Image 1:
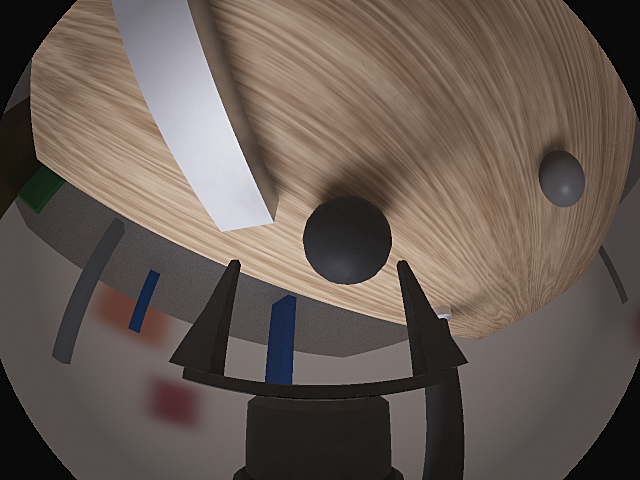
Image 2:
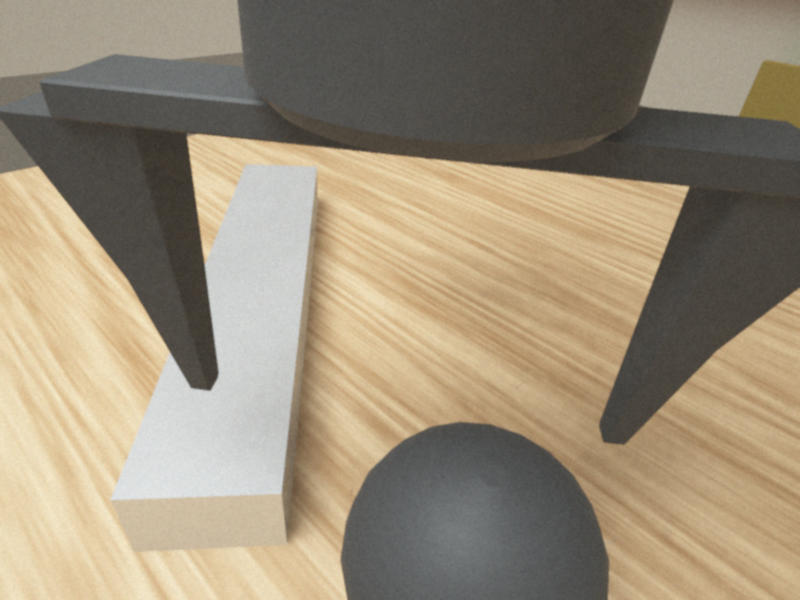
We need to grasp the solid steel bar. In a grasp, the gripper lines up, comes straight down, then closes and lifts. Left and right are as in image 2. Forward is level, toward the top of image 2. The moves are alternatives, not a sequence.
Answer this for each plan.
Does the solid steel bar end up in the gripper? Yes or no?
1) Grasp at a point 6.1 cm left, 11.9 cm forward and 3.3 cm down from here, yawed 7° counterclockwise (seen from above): No
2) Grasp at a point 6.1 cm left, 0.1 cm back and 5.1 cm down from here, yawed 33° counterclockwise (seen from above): No
